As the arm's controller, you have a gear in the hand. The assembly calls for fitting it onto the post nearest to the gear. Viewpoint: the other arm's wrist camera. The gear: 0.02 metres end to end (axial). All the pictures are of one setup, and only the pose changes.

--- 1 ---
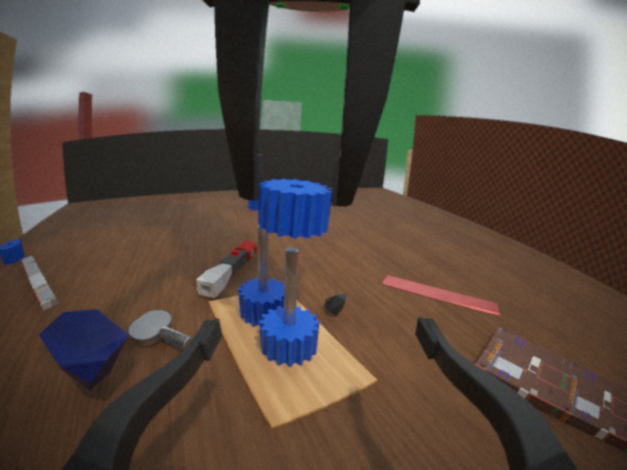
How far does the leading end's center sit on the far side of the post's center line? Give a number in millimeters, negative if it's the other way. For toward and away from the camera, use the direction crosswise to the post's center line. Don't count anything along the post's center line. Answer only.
1.7

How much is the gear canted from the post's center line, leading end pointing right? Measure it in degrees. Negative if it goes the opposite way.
-2

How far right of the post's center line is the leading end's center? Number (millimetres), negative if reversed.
0.2

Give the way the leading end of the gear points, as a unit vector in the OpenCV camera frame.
[-0.10, 0.93, 0.35]

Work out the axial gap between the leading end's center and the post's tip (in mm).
11.7 mm

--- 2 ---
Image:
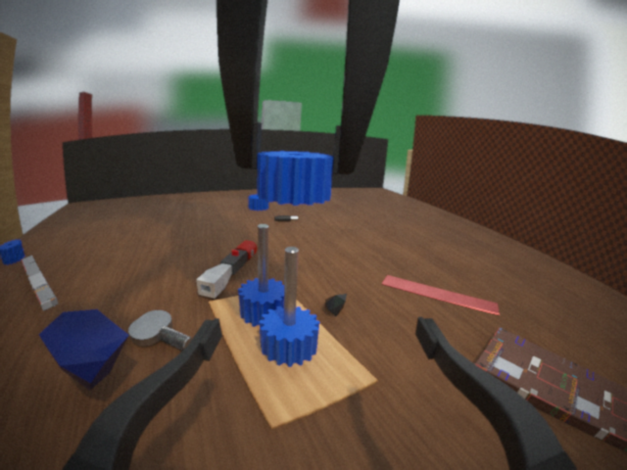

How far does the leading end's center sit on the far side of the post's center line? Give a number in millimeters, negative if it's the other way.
0.0

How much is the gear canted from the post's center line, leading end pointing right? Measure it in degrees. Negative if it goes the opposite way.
0

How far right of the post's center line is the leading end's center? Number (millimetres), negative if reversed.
0.0

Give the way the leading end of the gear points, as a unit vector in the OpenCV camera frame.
[-0.06, 0.93, 0.35]

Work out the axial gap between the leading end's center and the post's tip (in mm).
26.7 mm

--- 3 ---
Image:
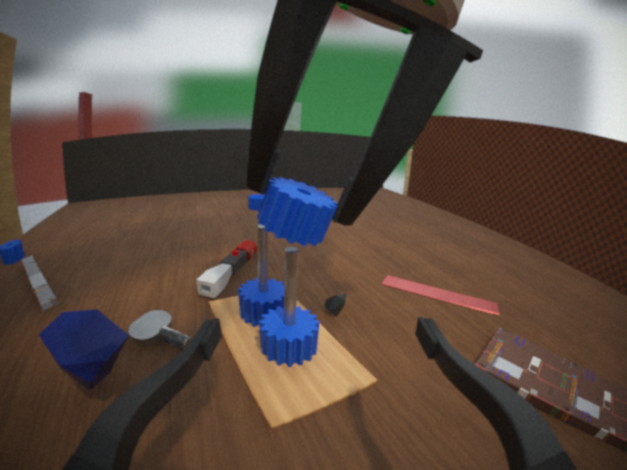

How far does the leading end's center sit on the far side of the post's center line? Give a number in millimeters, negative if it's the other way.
2.6

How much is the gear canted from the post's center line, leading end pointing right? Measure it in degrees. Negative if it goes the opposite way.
-17

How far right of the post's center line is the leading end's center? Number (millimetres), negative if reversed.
-1.2

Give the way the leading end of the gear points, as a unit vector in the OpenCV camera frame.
[-0.36, 0.86, 0.37]

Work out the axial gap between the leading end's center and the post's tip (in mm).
10.2 mm
